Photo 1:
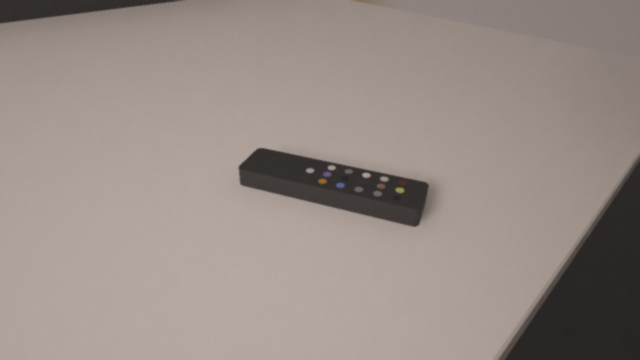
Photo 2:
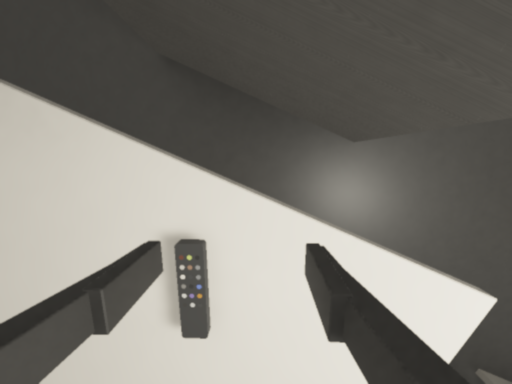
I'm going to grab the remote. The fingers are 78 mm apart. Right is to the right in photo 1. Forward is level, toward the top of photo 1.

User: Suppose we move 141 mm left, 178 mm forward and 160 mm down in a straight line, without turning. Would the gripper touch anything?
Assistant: No.
